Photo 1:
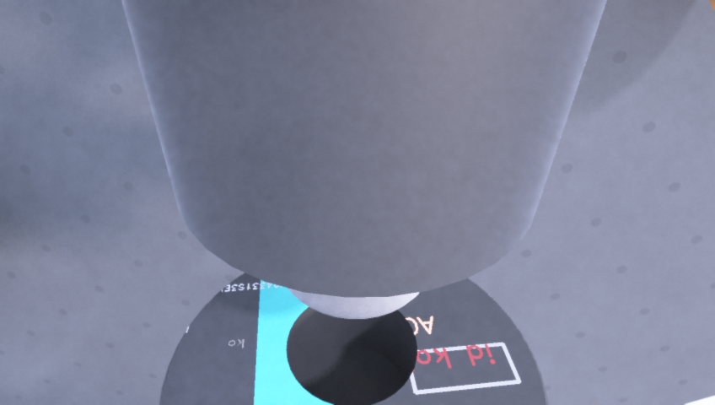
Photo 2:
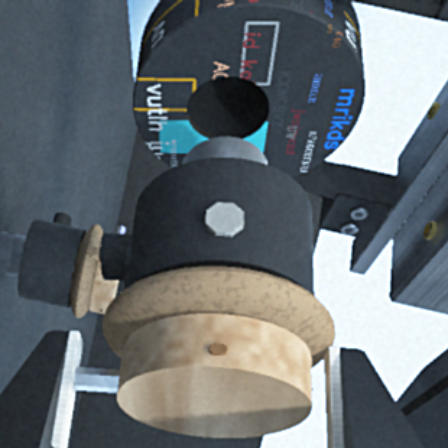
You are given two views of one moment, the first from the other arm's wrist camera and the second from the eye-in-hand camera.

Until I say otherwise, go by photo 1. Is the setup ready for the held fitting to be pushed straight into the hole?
Yes. It's lined up and straight, so guide it straight in.
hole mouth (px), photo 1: (351, 343)
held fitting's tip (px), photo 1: (354, 260)
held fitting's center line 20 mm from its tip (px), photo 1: (358, 131)
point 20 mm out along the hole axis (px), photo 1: (355, 255)
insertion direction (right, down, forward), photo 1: [-0.03, 0.79, 0.61]
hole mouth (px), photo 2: (227, 110)
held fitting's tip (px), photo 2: (224, 167)
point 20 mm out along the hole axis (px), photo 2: (224, 170)
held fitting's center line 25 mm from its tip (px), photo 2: (219, 252)
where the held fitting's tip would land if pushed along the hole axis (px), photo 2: (226, 110)
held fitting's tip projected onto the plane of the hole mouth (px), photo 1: (351, 342)
